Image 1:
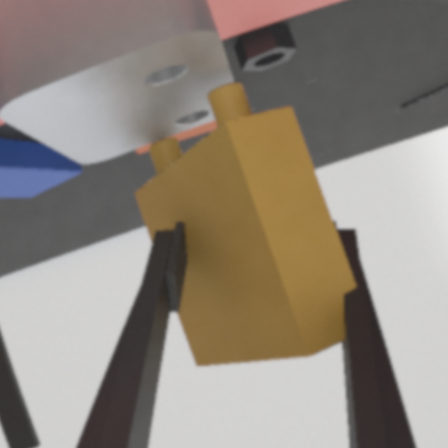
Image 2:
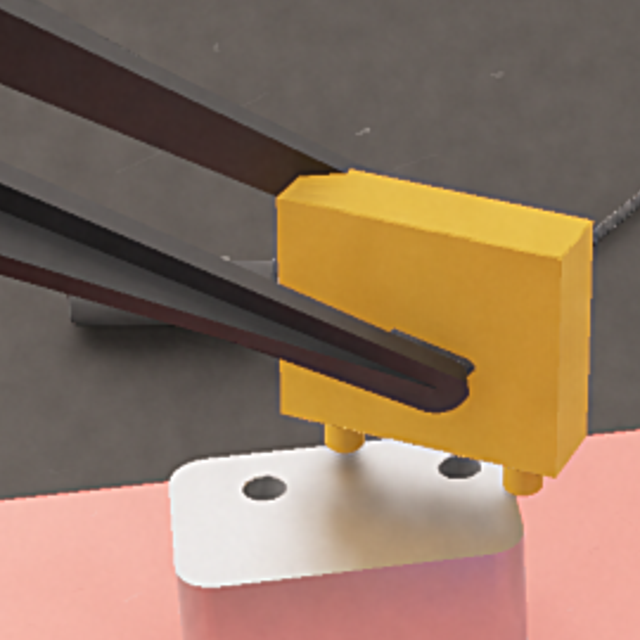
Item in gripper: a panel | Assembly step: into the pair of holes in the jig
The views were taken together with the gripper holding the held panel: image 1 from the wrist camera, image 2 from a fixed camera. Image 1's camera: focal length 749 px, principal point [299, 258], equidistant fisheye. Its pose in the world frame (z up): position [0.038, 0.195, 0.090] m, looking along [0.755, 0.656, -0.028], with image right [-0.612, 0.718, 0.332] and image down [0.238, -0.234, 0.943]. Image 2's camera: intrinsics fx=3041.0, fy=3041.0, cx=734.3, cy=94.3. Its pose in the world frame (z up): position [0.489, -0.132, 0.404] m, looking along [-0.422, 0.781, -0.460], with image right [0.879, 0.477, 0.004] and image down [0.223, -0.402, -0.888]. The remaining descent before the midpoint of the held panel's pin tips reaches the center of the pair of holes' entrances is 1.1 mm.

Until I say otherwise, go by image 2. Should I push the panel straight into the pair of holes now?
No. Swing the panel's rear end 3° to the left, pivoting on its leading end. Twist it 31° anticlockwise, as seen from its rear end. Move the panel 14.6 mm to the left and 0.9 mm nearer to the camera. Then guide it straight in.
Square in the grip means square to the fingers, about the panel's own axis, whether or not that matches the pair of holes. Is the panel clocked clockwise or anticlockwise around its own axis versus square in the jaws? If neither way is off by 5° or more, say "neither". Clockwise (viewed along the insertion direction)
clockwise
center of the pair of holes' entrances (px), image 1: [180, 99]
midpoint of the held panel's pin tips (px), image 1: [190, 117]
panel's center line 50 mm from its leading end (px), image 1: [257, 308]
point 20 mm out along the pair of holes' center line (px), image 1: [208, 180]
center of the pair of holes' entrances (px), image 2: [363, 476]
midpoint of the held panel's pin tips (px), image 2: [433, 465]
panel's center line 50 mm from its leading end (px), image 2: [434, 256]
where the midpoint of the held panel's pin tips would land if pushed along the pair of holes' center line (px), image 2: [433, 469]
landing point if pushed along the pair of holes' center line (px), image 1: [188, 113]
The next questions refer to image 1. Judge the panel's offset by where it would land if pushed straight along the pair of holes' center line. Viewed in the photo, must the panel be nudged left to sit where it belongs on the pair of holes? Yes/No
Yes
